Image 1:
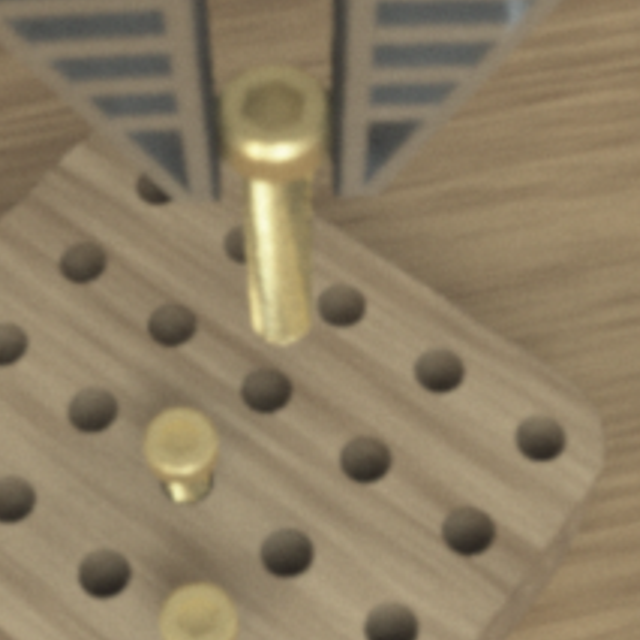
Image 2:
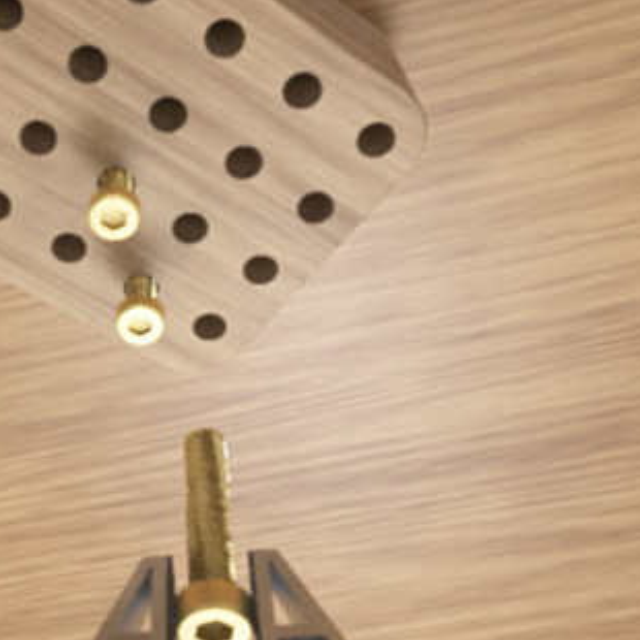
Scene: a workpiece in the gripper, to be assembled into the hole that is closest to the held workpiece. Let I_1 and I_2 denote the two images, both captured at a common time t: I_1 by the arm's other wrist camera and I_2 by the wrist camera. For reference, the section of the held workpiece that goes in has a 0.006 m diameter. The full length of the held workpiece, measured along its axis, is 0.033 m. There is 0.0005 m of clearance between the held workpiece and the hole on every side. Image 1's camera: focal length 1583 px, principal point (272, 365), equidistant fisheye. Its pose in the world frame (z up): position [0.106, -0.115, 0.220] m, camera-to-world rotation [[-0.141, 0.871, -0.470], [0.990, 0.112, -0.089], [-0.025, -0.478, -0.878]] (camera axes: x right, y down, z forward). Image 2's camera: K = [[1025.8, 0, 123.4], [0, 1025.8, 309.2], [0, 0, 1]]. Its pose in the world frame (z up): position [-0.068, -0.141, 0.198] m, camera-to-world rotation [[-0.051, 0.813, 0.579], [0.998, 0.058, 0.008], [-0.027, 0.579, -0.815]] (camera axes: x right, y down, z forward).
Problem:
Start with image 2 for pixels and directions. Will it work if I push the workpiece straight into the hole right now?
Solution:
Yes. It's lined up and straight, so push it straight in.
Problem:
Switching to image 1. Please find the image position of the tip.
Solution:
(282, 317)
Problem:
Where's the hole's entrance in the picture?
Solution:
(287, 553)
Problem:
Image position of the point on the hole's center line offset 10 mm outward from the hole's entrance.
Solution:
(285, 522)
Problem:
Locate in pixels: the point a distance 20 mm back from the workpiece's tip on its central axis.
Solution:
(277, 197)
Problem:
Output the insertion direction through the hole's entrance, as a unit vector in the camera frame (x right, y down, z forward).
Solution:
[0.03, 0.48, 0.88]
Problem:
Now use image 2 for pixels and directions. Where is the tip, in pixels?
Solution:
(204, 441)
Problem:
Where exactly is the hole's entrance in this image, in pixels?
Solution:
(190, 228)
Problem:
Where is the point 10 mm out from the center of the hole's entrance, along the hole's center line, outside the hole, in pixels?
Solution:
(191, 256)
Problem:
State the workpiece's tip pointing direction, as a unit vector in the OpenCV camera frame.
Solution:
[0.03, -0.58, 0.82]
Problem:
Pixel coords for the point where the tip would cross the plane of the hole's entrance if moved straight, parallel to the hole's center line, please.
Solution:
(192, 227)
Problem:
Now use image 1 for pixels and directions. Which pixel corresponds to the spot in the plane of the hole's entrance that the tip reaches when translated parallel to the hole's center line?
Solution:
(291, 551)
